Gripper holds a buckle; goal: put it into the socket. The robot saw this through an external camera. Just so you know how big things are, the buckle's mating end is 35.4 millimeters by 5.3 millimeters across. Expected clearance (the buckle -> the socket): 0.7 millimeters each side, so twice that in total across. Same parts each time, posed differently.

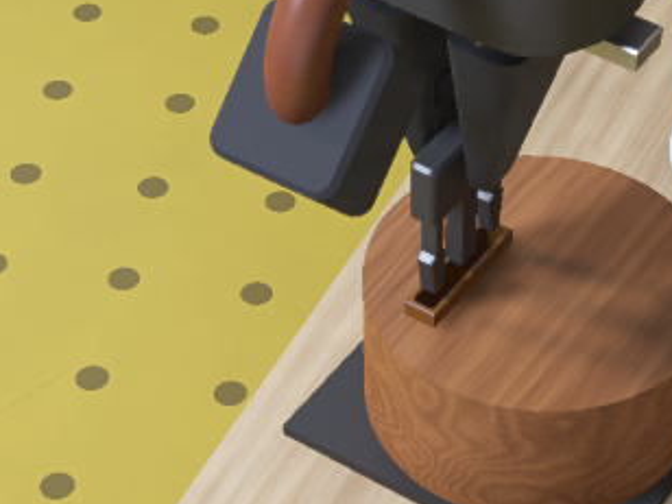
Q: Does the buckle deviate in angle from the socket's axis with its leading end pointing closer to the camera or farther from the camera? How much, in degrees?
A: 0°

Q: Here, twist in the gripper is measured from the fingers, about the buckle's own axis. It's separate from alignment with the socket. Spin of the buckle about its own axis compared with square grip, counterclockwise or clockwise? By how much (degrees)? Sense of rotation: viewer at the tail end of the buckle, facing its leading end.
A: 0°

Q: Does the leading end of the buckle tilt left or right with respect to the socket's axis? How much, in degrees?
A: 0°

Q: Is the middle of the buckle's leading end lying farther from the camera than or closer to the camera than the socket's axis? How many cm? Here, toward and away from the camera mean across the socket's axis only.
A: 0.00 cm

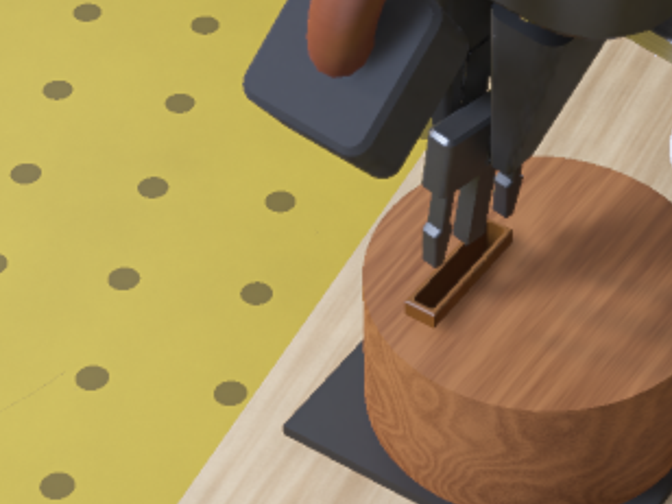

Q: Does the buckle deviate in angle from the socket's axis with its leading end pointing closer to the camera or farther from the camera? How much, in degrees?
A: 0°

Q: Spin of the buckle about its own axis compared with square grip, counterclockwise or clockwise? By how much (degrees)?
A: 5° clockwise

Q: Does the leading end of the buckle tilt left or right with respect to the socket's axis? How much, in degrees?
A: 6° left

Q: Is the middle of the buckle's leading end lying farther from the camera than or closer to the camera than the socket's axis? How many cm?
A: 0.14 cm closer

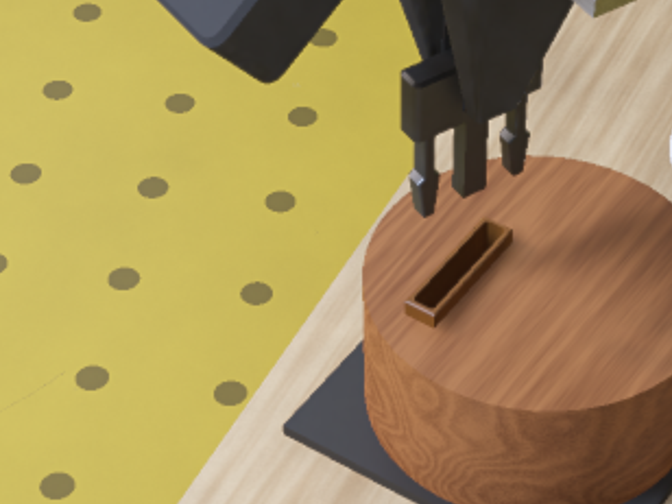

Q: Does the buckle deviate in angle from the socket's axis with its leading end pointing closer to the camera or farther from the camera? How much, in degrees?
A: 0°

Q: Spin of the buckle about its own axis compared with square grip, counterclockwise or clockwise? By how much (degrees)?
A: 0°

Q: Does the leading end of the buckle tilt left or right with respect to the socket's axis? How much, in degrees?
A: 0°

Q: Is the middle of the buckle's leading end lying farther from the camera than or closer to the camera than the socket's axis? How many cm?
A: 0.14 cm farther

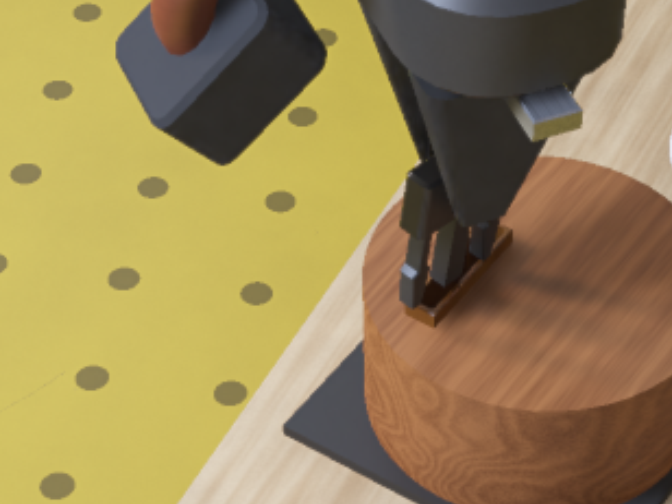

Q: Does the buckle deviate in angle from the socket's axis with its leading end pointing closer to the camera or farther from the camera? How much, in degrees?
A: 1° closer

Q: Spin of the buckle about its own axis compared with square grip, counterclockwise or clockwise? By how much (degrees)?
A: 25° counterclockwise

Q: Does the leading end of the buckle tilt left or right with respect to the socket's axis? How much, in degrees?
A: 6° left

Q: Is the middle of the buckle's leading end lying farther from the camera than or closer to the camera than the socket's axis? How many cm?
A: 0.67 cm closer
